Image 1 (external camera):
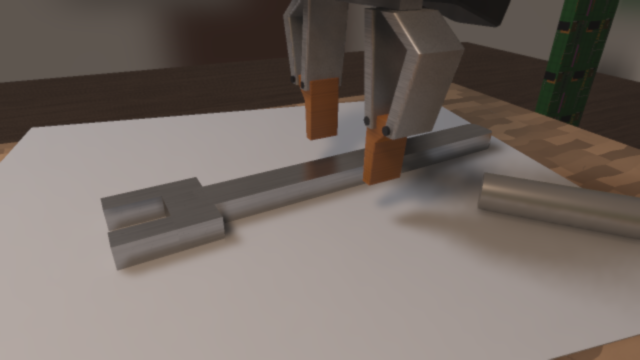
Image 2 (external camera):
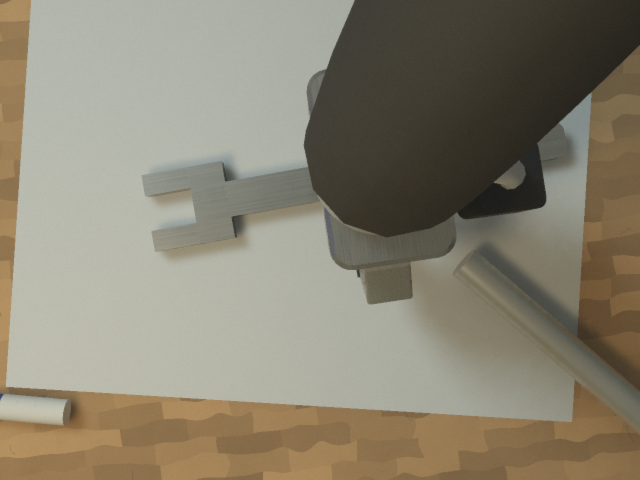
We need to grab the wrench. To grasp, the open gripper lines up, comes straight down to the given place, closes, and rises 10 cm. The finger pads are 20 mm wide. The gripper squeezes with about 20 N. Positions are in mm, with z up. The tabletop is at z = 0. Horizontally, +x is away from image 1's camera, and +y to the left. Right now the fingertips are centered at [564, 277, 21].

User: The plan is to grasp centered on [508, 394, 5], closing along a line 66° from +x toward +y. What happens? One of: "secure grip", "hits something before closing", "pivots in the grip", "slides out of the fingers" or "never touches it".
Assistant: hits something before closing
